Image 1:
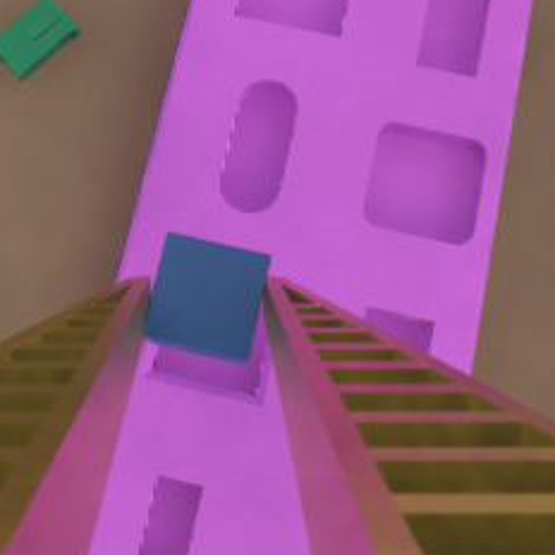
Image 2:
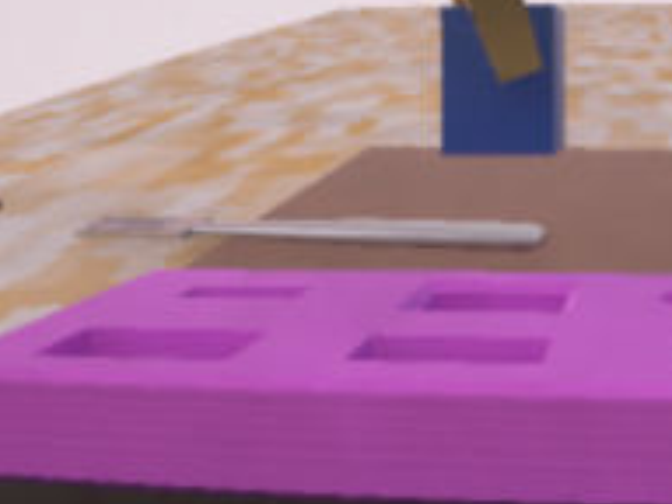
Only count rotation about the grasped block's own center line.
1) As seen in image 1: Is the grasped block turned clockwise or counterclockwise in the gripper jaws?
clockwise

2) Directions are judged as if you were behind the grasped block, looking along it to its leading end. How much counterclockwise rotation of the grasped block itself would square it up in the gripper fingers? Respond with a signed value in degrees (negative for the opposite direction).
13

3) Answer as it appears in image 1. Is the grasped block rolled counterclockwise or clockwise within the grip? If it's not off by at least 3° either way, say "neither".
clockwise

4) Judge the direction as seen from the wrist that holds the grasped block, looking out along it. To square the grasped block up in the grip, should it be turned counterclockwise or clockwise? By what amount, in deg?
13° counterclockwise
